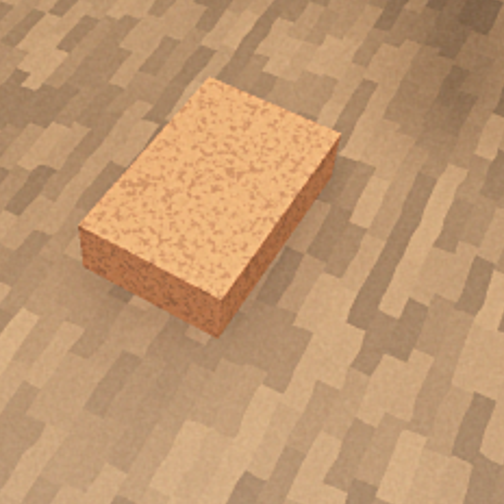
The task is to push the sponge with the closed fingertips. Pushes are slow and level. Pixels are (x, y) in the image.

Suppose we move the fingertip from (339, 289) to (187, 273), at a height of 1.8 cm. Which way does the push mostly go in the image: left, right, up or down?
left

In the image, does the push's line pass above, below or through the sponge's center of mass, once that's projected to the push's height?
Below it

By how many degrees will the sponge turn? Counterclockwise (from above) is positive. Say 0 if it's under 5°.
-22
